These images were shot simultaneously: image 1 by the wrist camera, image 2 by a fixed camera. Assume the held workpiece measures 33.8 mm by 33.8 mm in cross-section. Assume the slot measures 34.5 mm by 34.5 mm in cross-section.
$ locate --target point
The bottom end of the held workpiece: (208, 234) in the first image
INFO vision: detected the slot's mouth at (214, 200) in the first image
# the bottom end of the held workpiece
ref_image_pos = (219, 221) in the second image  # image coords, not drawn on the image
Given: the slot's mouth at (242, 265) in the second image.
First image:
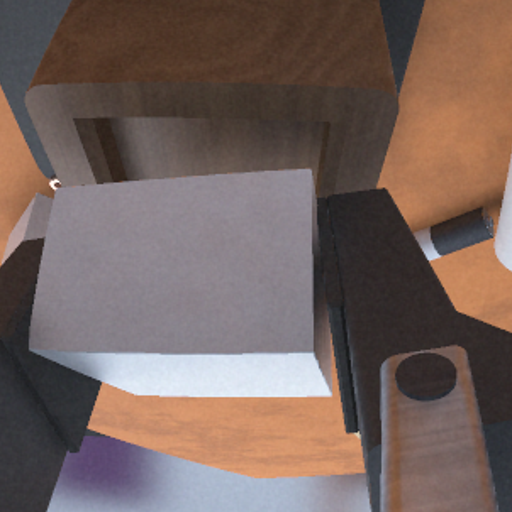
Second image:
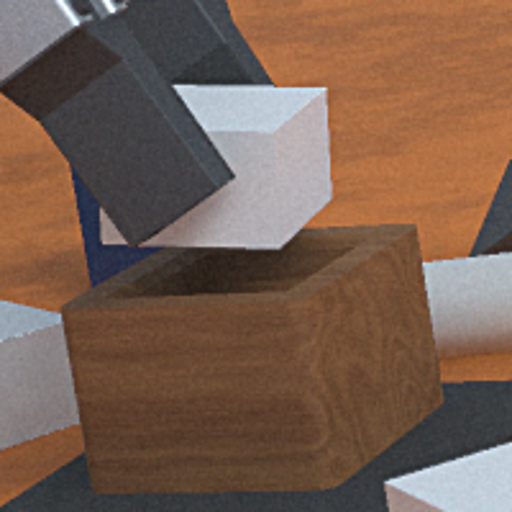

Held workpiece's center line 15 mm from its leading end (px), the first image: (202, 332)
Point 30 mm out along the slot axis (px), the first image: (200, 379)
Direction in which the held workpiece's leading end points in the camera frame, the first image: [-0.02, -0.90, 0.43]
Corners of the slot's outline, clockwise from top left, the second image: (116, 295), (205, 244), (364, 236), (281, 288)
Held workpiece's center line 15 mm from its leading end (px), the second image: (215, 143)
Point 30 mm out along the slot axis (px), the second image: (216, 109)
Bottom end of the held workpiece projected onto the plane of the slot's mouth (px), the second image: (227, 266)
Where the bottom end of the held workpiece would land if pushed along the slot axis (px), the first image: (213, 188)
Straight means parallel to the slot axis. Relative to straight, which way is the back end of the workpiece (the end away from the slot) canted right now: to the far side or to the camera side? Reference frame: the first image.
Far side
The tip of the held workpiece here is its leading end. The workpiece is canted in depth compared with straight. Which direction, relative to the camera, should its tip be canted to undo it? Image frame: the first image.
Away from the camera
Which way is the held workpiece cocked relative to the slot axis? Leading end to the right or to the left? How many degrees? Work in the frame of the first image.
Left, 1 degree
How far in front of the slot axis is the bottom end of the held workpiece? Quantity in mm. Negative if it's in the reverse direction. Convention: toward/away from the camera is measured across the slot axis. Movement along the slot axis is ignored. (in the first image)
3
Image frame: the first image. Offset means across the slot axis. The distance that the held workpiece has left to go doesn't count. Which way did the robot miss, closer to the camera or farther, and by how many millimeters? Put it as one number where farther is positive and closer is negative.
-3 mm
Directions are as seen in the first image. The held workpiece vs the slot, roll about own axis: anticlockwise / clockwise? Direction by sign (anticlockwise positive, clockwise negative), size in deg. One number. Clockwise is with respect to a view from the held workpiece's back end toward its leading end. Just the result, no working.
10
